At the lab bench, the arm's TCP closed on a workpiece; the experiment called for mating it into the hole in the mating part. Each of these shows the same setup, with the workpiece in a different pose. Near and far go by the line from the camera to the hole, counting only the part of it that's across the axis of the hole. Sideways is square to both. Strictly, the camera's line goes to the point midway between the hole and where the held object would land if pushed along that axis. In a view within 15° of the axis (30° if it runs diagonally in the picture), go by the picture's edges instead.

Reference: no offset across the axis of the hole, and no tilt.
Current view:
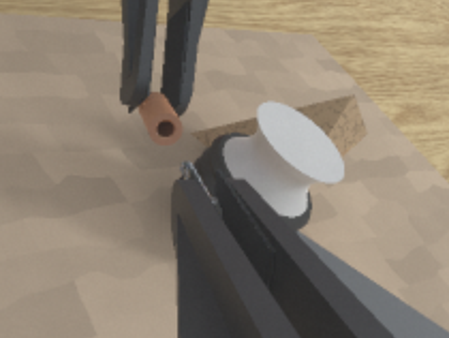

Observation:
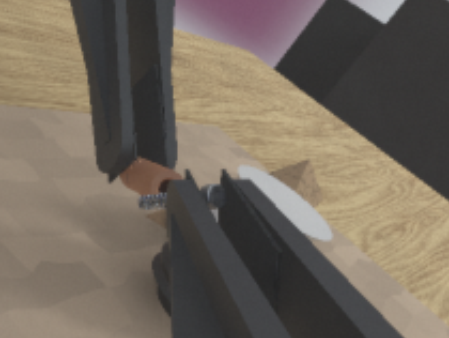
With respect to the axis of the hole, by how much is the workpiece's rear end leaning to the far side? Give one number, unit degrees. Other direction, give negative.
+6
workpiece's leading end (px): (143, 202)
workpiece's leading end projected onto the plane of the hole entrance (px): (129, 194)
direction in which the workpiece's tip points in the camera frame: [-0.45, 0.12, 0.88]
